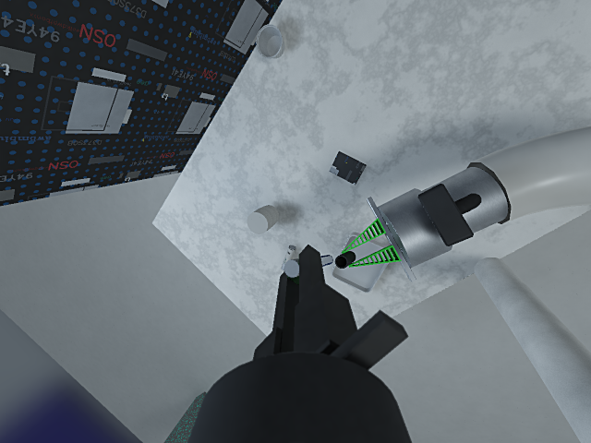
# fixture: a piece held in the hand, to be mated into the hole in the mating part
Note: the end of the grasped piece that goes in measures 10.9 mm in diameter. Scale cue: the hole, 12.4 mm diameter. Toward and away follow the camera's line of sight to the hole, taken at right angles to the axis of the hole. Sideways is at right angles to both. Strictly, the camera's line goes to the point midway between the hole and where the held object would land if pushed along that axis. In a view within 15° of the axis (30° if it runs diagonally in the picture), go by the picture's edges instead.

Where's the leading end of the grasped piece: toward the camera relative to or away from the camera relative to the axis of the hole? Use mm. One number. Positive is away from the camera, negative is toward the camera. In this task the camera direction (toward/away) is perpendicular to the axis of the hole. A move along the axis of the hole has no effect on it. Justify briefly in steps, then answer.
Tip at [328, 259], hole at [341, 262]
Gap along the axis ≈ 20.9 mm
Pushed straight in, it lands at [334, 256]
Its miss has a component of 3.6 px away from the camera
Scale that way ≈ 0.82 px/mm
Offset = 3.6 / 0.82 = 4.4 mm
Final answer: +4.4
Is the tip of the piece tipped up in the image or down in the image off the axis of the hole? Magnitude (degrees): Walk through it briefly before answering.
Tip at [328, 259]
50 mm back along its center line: [310, 264]
If it were straight, that would be at [311, 268]
The difference has a component of 4.1 px up in the image
At about 1.13 px/mm, that's 4.1 / 1.13 = 3.6 mm
Its rear end leans asin(3.6 / 50) = 4° that way, so its tip points down in the image
Final answer: 4 degrees down
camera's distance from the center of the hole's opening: 28.6 cm
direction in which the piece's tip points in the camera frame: [0.44, 0.03, 0.90]
